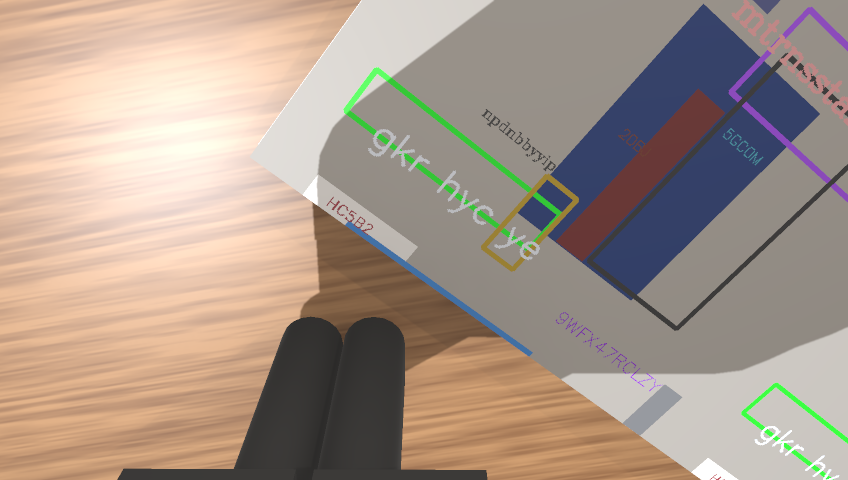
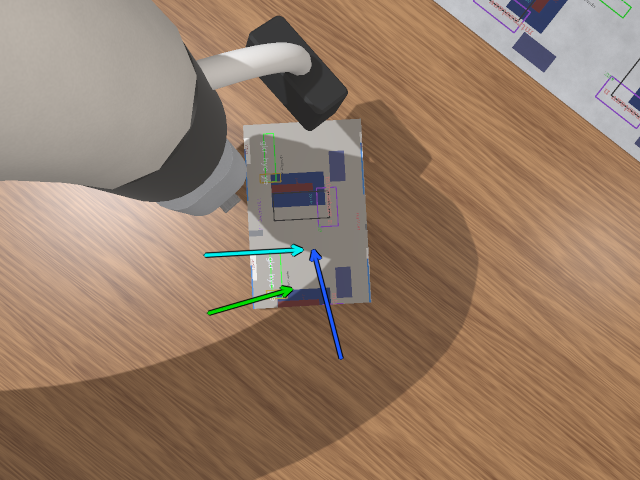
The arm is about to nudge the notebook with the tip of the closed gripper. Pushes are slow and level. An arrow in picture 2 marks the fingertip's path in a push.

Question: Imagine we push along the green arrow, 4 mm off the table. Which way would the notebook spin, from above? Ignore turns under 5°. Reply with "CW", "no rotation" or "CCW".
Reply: CCW
